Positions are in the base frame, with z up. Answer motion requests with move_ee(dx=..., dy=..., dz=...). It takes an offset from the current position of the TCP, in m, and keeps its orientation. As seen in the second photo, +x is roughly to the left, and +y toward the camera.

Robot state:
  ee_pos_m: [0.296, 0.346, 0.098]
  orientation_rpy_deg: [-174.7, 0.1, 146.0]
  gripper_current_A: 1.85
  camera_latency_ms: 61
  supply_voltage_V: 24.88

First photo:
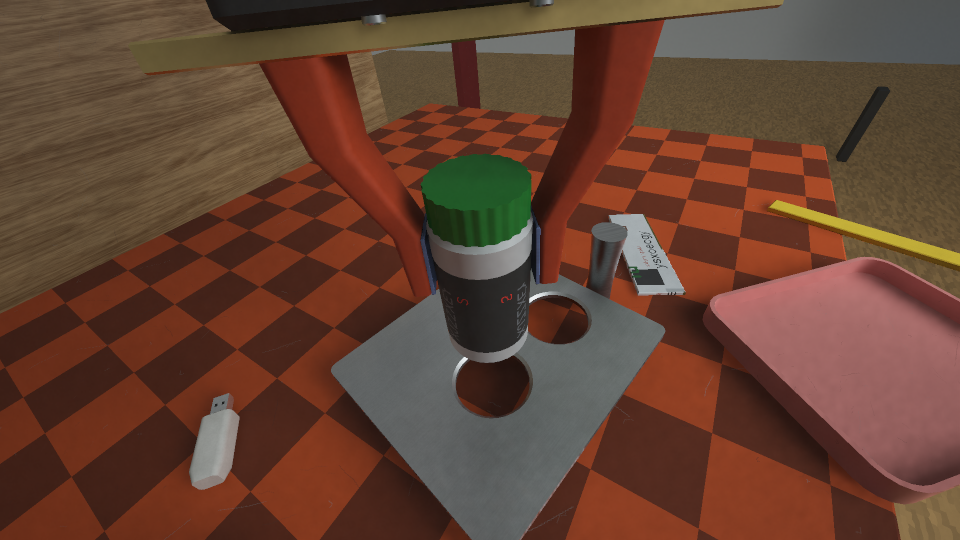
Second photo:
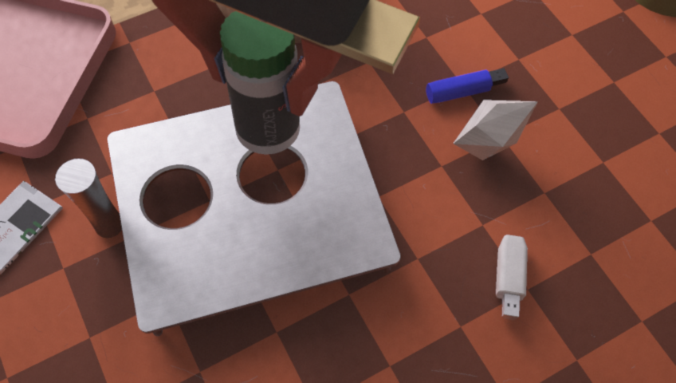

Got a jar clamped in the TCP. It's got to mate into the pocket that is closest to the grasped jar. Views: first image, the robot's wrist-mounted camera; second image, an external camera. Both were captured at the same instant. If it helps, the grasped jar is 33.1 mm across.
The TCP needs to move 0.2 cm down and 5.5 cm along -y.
move_ee(dx=0.000, dy=-0.055, dz=-0.002)
